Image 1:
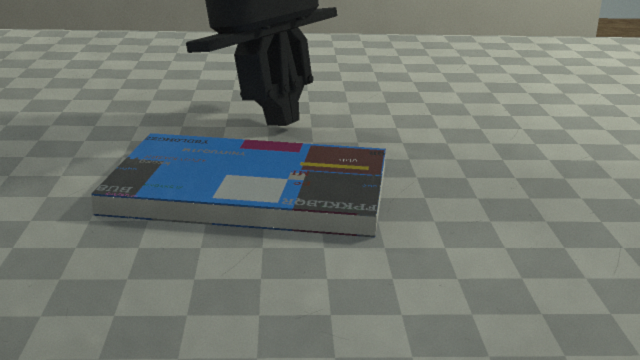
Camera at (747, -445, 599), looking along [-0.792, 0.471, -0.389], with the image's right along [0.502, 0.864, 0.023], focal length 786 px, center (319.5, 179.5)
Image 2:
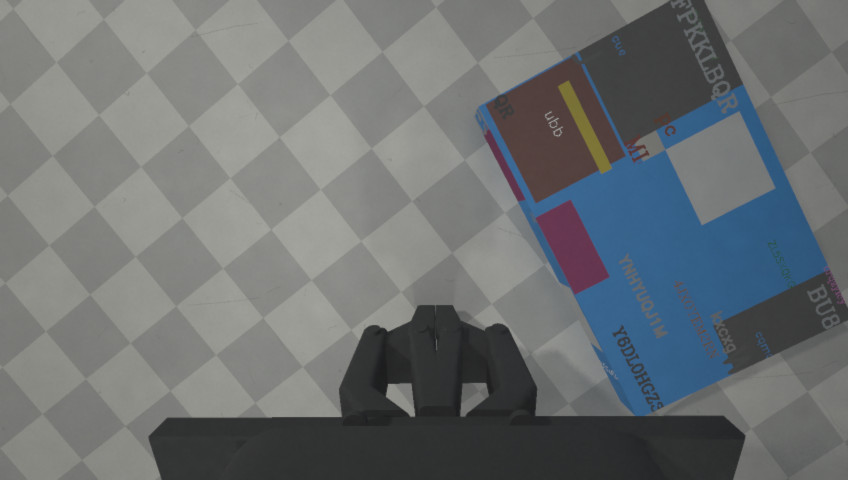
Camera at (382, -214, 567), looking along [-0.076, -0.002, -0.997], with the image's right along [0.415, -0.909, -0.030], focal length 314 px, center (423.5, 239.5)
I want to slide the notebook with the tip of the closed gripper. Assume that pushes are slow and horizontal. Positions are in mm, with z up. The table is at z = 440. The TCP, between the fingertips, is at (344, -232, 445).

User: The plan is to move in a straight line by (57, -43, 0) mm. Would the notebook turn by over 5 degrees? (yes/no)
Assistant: no

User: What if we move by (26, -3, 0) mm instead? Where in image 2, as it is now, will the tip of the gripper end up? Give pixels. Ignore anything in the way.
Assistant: (469, 265)

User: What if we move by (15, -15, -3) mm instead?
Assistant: (484, 302)

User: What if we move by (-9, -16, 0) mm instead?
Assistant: (462, 359)
